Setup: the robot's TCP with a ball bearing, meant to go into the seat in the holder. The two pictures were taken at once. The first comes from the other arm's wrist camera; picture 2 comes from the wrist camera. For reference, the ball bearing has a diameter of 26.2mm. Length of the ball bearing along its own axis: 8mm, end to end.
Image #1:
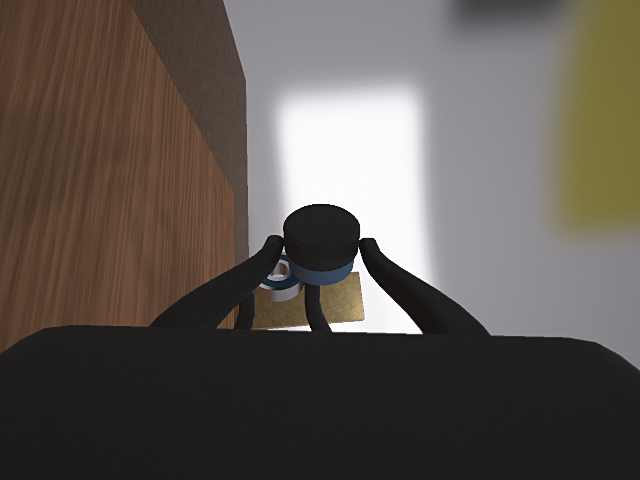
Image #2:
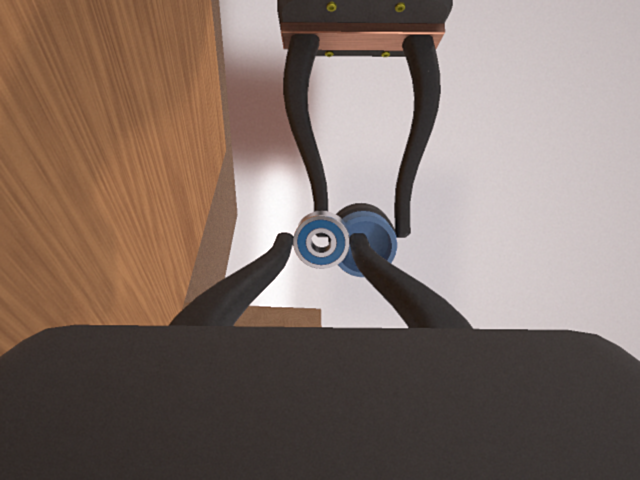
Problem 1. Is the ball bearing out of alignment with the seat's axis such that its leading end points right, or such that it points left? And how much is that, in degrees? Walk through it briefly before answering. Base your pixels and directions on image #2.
Leading end at (321, 237)
10 mm back along its center line: (321, 244)
If it were straight, that would be at (321, 243)
The difference has a component of 0.9 px left
At about 2.2 px/mm, that's 0.9 / 2.2 = 0.4 mm
Its tail end leans asin(0.4 / 10) = 2° that way, so its leading end points right
Answer: right, 2 degrees
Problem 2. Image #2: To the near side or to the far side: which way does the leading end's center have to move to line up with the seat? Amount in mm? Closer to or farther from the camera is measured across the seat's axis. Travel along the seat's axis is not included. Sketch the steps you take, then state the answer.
Image #2: leading end at (321, 237), seat at (364, 247)
Image #1: leading end at (277, 269), seat at (321, 261)
Let g be the gap along the axis, d the offset away from image #2's camera, and s the offset to the right in image #2
s ≈ -19.3 mm
In image #2 it looks -11.6 mm out along the axis: 0.35 g + 0.93 d + 0.15 s = -11.6
In image #1 it looks 4.3 mm out along the axis: 0.72 g - 0.67 d + 0.15 s = 4.3
Solving: g = 1.0 mm, d = -9.7 mm
Answer: far side, 9.7 mm
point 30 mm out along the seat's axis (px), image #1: (320, 301)
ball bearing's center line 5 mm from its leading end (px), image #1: (277, 276)
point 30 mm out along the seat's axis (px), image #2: (373, 271)
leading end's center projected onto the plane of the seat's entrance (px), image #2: (321, 236)
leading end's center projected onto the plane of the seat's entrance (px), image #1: (277, 268)
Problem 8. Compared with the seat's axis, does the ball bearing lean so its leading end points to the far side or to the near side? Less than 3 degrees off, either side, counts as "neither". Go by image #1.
neither
